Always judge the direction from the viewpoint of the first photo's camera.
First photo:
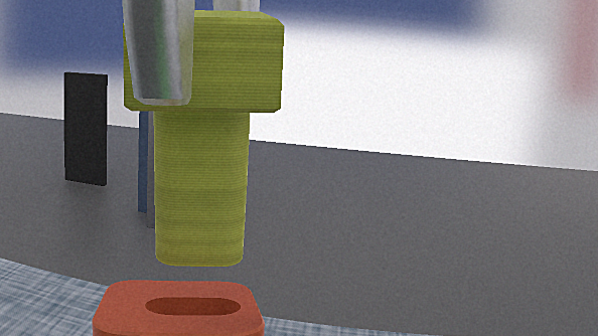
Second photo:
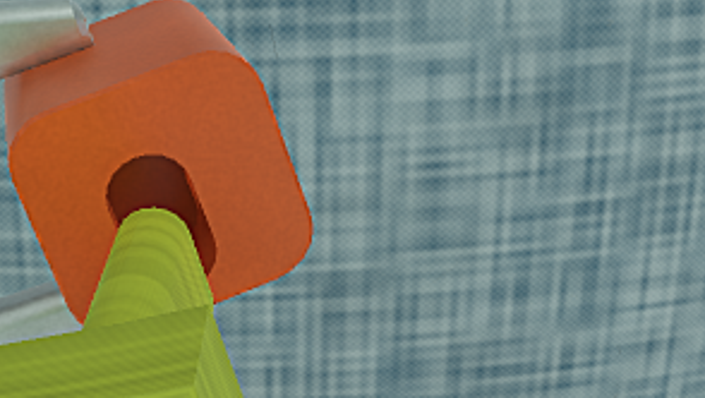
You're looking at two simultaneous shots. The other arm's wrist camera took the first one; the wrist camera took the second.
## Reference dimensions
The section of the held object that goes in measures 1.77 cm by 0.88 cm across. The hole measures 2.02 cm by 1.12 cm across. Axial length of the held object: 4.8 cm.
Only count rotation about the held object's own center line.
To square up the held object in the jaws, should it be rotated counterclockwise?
No
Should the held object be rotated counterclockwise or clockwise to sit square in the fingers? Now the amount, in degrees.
20° clockwise
